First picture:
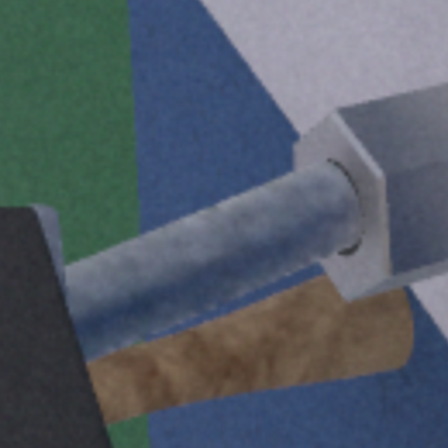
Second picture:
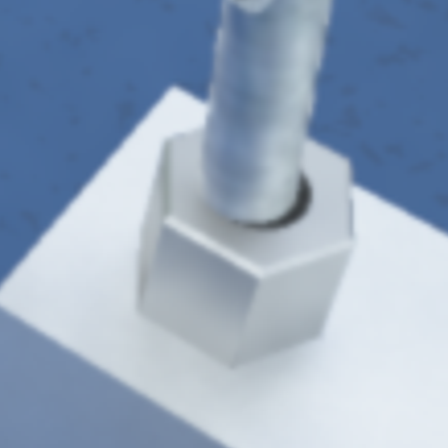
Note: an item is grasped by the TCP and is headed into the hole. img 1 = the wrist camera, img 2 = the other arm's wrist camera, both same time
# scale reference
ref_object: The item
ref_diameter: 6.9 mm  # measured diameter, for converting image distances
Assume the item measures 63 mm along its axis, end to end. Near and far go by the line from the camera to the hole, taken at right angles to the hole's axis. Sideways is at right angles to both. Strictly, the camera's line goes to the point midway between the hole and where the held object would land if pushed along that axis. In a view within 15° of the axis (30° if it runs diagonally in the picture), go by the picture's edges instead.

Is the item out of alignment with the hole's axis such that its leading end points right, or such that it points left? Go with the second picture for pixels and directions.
right
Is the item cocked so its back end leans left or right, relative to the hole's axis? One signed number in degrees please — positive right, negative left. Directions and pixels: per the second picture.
-5
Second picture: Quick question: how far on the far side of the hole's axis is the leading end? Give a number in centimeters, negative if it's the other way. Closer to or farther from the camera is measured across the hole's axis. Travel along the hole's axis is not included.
-0.10
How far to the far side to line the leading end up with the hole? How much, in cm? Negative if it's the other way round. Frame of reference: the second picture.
0.10
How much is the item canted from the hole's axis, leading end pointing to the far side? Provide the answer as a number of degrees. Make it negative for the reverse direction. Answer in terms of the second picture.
-7
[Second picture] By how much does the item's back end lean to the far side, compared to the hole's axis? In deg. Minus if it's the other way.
7
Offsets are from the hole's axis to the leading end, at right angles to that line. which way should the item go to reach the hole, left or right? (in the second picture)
right
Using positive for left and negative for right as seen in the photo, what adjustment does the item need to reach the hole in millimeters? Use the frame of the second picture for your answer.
-0.8 mm
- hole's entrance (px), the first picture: (337, 208)
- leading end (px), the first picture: (335, 203)
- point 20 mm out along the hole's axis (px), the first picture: (95, 267)
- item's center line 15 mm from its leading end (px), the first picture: (165, 277)
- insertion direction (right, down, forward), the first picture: [0.95, -0.15, 0.27]
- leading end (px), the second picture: (245, 188)
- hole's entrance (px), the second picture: (258, 187)
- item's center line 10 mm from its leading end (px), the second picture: (263, 81)
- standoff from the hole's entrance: 0.07 cm
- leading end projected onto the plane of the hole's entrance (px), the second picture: (244, 194)
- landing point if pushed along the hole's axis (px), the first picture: (343, 201)
